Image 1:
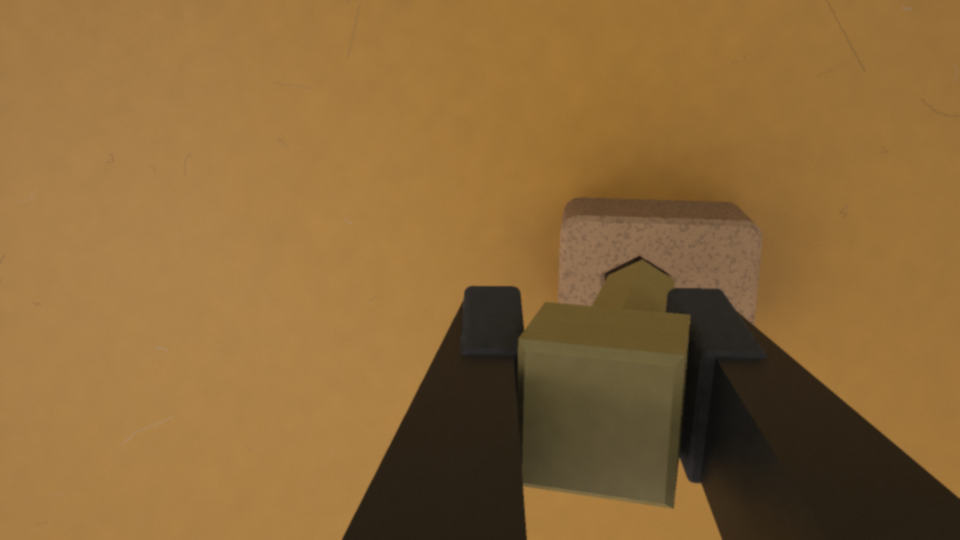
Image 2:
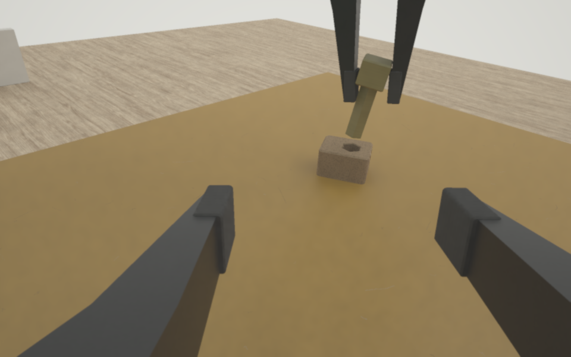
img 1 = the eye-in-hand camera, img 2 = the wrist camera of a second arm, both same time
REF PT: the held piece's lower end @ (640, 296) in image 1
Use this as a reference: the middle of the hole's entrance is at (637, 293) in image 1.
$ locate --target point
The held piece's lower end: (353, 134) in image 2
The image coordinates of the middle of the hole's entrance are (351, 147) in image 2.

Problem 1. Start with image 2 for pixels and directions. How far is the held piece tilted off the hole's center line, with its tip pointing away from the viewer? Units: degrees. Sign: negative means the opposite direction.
1

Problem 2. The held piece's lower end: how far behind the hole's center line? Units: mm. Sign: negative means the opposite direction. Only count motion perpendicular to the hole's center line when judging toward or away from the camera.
-3

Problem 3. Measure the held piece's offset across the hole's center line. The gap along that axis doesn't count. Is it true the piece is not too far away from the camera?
Yes

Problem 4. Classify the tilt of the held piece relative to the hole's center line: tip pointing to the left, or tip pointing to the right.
left
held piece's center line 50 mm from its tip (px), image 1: (599, 413)
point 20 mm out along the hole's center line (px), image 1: (644, 327)
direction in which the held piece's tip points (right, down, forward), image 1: [0.27, -0.24, 0.93]
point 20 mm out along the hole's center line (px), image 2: (355, 121)
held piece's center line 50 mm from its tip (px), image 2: (376, 65)
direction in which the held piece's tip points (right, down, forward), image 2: [-0.20, 0.81, 0.55]
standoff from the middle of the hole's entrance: 11 mm
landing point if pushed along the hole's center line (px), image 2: (351, 148)
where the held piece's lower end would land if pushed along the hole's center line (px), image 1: (636, 279)
